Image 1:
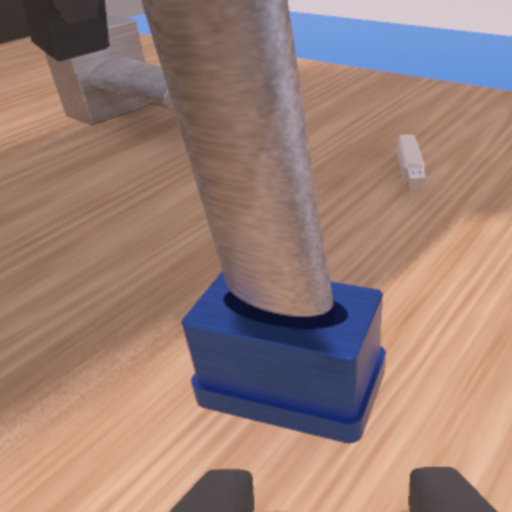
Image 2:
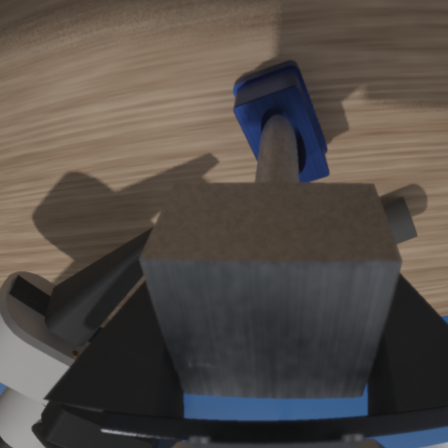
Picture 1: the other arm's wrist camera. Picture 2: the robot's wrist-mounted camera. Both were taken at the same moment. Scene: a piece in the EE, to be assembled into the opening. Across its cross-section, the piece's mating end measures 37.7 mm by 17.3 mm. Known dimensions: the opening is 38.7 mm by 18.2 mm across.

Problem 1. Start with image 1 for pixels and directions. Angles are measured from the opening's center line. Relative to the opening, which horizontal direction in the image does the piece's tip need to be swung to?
Left
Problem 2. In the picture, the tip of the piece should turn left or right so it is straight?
left
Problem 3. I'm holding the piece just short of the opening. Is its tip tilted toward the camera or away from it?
Toward the camera.
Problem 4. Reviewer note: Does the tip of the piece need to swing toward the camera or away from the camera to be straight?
The tip needs to swing 3° away from the camera.
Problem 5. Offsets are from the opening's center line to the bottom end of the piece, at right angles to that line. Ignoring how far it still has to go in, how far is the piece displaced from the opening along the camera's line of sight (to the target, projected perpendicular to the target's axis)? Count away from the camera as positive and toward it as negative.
-2.6 mm
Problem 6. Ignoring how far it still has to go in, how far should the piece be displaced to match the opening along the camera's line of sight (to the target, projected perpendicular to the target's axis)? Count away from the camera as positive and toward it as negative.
+2.6 mm
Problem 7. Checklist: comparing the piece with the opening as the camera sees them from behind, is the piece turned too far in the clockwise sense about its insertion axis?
Yes
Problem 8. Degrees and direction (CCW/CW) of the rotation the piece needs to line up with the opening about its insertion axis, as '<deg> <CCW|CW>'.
20 CCW
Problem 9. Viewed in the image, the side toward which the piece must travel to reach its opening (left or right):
Right
